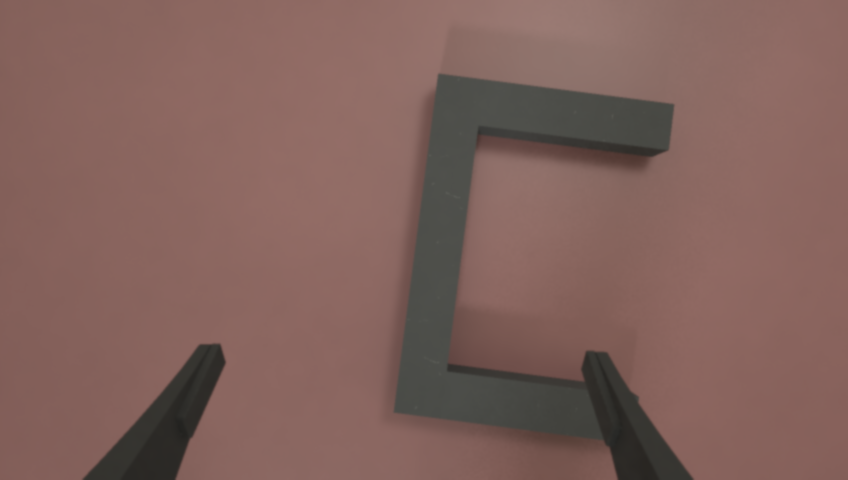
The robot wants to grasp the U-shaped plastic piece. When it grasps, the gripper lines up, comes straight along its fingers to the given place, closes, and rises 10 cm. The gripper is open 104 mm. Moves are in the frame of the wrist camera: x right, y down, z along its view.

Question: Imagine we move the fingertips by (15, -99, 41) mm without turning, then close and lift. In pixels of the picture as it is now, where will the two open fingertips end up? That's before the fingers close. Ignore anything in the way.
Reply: (307, 62) and (588, 67)

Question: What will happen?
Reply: The fingers miss it, and close on air.

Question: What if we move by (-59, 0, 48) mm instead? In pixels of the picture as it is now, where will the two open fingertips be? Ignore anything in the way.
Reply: (121, 324) and (391, 329)

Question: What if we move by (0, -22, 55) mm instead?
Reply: (279, 265) and (538, 270)

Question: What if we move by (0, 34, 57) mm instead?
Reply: (280, 405) and (538, 410)

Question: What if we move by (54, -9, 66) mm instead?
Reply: (414, 296) and (660, 301)
